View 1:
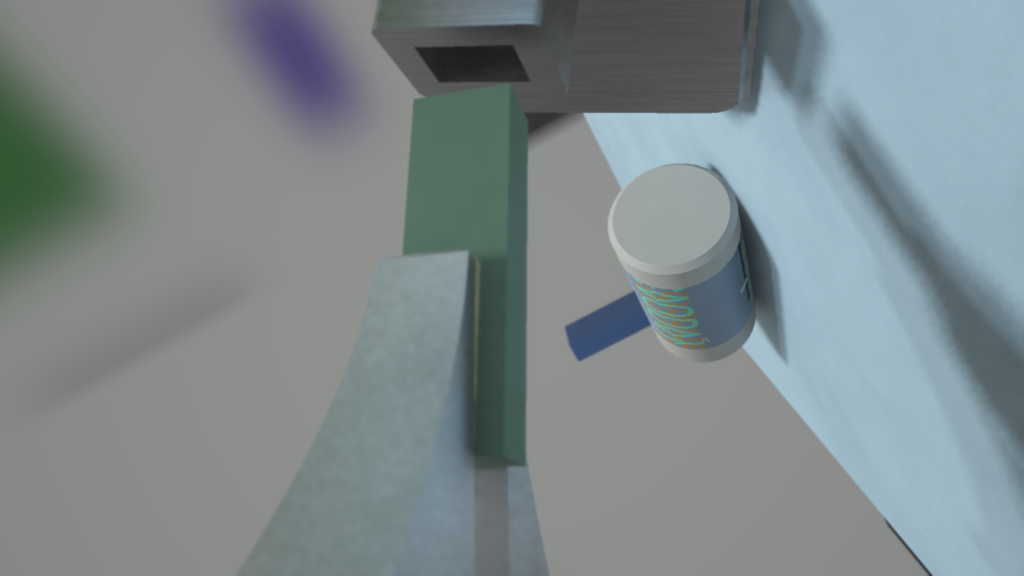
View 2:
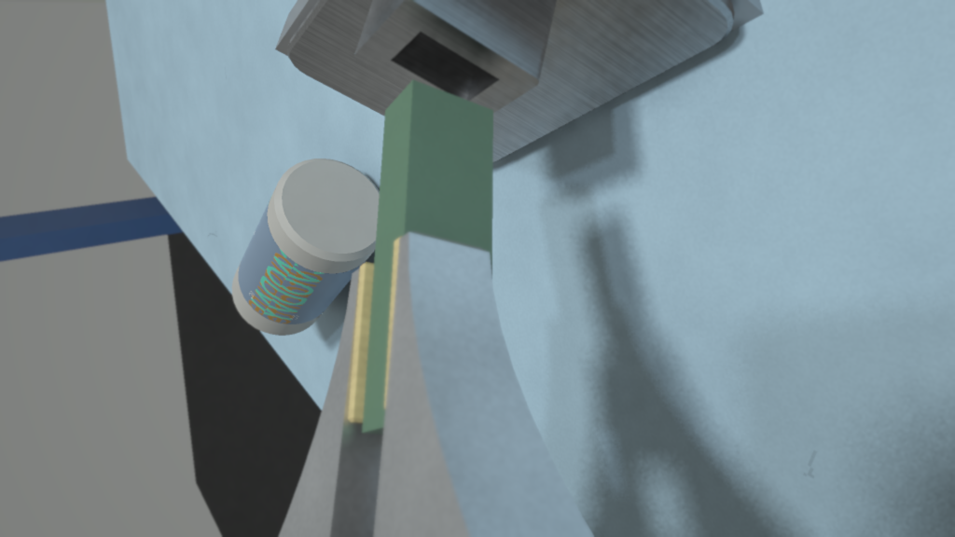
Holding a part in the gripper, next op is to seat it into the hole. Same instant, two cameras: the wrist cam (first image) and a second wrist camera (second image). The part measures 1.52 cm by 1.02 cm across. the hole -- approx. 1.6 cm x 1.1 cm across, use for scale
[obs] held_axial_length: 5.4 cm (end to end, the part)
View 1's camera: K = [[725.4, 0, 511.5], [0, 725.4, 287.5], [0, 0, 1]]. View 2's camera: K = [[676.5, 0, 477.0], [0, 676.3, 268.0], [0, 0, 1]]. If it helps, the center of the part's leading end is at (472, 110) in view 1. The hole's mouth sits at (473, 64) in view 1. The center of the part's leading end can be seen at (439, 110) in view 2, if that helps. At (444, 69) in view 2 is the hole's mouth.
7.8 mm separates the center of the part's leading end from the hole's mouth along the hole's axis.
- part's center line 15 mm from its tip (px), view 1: (468, 196)
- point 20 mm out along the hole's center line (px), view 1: (454, 184)
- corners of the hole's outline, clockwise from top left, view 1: (413, 47), (513, 44), (530, 81), (439, 82)
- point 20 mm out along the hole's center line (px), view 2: (416, 170)
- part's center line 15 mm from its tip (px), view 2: (436, 189)
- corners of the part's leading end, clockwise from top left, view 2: (412, 79), (493, 110), (461, 137), (385, 110)
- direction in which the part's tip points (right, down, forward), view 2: [0.01, -0.94, 0.35]
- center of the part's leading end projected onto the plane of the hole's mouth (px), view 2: (449, 72)
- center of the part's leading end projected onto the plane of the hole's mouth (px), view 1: (479, 64)

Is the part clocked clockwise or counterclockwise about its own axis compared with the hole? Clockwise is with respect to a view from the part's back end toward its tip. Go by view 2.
counterclockwise

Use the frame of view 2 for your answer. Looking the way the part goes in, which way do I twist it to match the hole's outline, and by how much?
Clockwise, 2°

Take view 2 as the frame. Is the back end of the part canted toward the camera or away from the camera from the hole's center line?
toward

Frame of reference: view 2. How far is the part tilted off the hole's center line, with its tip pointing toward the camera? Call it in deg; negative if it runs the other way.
-3

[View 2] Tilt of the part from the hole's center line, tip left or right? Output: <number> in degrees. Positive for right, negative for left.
-11

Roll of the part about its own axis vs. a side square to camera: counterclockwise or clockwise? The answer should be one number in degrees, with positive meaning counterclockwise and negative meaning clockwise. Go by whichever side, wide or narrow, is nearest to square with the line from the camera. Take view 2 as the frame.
-28
